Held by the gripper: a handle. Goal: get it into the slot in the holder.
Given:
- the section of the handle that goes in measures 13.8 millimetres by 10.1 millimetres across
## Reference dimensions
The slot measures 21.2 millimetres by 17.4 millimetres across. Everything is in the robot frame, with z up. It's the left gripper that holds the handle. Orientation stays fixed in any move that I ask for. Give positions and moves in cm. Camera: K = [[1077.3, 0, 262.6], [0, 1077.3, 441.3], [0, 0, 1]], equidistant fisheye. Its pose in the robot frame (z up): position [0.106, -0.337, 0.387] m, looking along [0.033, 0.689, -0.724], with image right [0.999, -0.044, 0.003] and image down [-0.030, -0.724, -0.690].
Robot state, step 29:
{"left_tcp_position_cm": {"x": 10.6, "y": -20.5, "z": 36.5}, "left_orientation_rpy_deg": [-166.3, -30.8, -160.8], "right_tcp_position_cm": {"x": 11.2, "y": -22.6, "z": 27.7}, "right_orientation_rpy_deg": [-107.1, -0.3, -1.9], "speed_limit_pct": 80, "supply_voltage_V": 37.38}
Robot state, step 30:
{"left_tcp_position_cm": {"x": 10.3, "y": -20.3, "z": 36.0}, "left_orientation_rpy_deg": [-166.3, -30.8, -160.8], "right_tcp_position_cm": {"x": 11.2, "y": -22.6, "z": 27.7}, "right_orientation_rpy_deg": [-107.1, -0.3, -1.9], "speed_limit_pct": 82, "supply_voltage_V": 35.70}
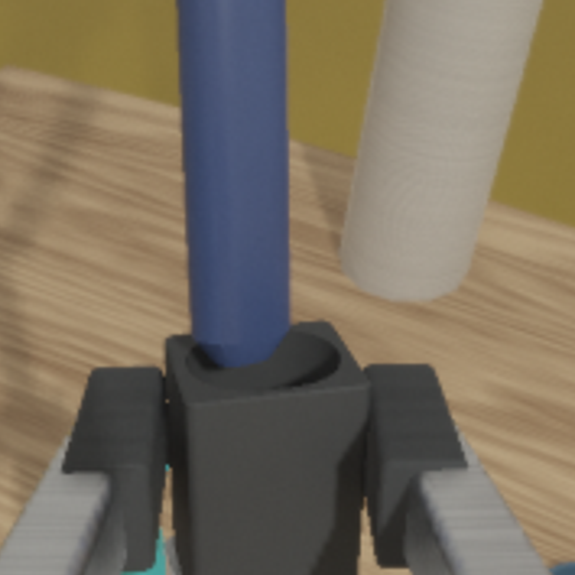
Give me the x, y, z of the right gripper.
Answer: {"x": 11.2, "y": -22.6, "z": 27.7}
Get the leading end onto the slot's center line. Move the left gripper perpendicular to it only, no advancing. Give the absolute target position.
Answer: {"x": 10.6, "y": -20.3, "z": 36.0}
